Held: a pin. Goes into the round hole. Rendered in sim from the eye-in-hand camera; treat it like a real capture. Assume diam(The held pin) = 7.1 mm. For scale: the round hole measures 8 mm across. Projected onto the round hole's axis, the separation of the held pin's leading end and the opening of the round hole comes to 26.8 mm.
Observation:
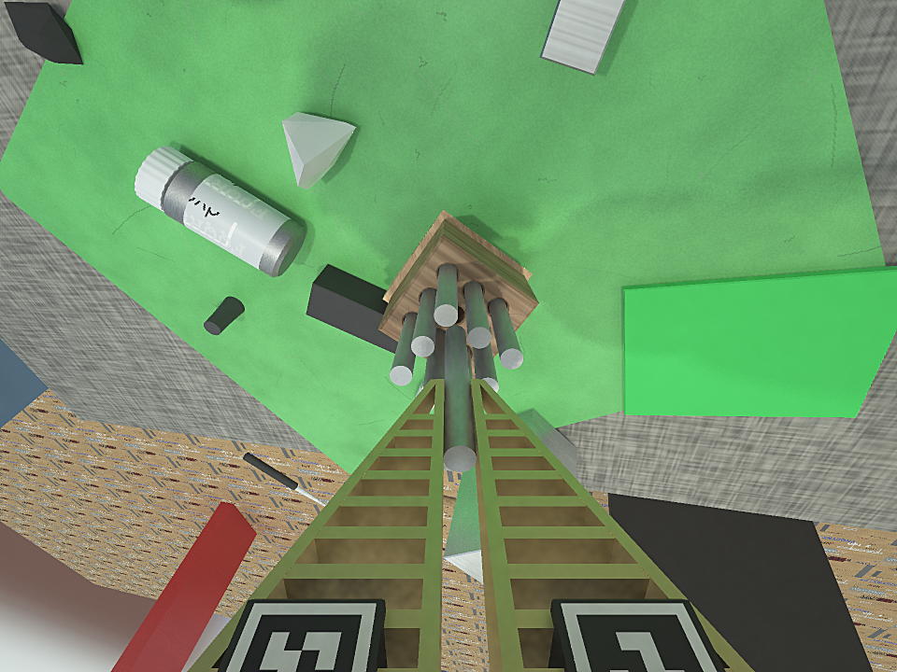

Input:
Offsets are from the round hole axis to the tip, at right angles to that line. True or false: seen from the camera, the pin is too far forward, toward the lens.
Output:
True
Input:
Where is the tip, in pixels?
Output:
[455, 334]
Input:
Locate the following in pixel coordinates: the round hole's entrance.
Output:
[455, 315]
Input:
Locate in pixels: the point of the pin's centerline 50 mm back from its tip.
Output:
[458, 416]
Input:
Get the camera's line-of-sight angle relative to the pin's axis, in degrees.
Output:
24.1 deg
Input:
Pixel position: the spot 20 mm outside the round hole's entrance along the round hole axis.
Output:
[455, 334]
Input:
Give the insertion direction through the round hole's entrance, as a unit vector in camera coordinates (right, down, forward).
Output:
[0.01, -0.40, 0.92]
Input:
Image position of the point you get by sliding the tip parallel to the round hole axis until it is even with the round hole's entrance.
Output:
[455, 308]
